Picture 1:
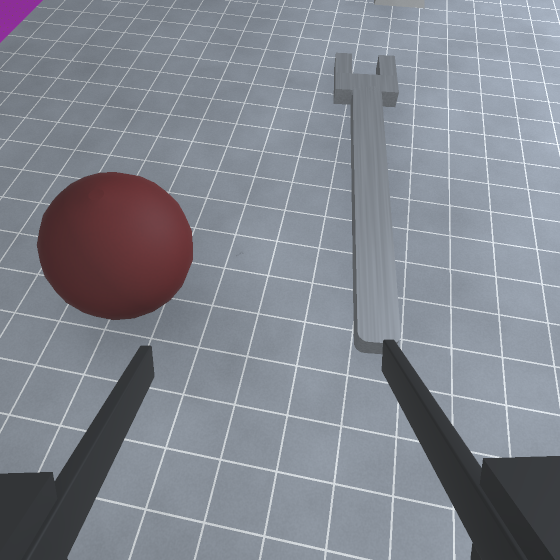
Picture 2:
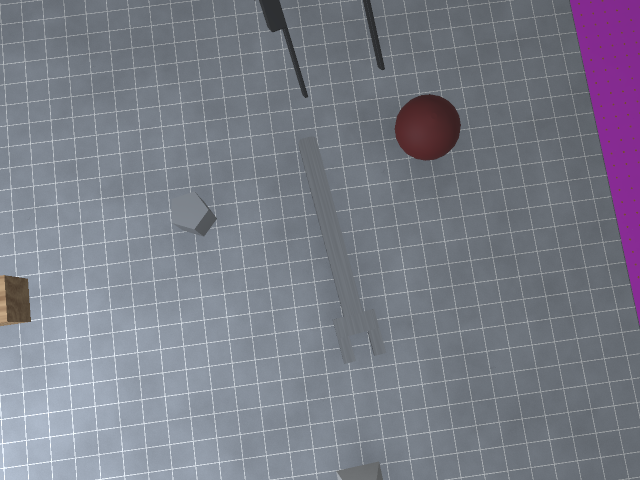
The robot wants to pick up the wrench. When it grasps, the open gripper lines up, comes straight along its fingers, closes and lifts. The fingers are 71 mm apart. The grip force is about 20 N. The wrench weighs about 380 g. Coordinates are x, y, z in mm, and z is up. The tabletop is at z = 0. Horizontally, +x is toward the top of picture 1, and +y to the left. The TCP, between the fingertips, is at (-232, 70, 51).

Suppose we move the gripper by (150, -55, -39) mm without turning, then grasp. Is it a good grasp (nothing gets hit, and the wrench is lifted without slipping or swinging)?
Yes

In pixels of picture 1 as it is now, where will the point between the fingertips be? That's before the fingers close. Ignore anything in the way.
(370, 143)
